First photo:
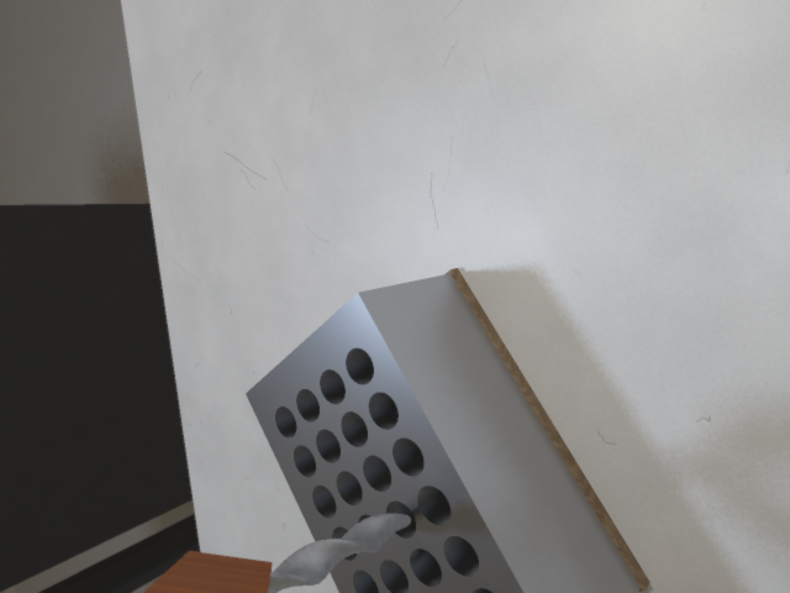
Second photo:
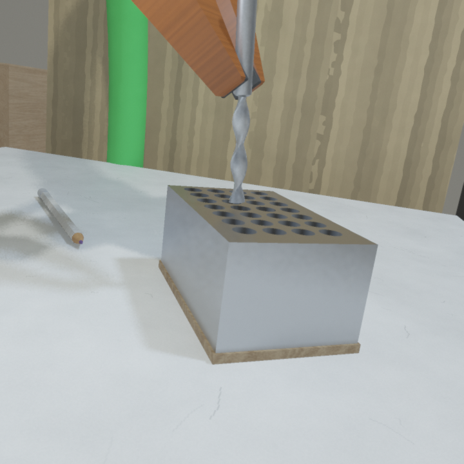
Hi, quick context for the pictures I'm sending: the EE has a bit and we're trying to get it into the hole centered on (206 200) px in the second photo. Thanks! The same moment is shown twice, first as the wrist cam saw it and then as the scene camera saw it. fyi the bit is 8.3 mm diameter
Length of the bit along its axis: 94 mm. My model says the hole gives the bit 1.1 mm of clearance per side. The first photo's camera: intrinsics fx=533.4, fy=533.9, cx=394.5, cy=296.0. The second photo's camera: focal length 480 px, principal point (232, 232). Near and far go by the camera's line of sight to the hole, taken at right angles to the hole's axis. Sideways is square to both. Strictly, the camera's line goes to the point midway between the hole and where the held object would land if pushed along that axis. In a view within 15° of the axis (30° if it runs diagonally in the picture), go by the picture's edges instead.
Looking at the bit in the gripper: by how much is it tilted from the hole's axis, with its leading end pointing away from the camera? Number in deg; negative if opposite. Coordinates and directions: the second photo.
10
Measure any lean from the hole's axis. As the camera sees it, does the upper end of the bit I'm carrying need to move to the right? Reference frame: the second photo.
Yes
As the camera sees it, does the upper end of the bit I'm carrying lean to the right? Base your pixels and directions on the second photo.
No
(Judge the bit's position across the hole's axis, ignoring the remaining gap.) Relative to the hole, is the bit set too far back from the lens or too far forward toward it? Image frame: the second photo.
Too far forward toward the lens, 9.4 mm.
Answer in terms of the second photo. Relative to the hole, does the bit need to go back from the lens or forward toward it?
Back from the lens, 9.4 mm.
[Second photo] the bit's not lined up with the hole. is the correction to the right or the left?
to the left
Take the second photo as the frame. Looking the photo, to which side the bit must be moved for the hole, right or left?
Left
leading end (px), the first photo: (399, 521)
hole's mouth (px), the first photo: (460, 556)
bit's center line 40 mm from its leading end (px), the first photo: (285, 577)
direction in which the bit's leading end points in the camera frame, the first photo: [0.60, 0.05, 0.80]
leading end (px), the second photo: (236, 201)
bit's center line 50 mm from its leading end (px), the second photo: (242, 99)
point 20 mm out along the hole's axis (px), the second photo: (211, 162)
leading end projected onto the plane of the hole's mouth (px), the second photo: (236, 208)
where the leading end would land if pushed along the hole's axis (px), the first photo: (406, 516)
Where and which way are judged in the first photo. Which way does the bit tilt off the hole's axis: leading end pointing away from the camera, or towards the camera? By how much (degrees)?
away, 9°
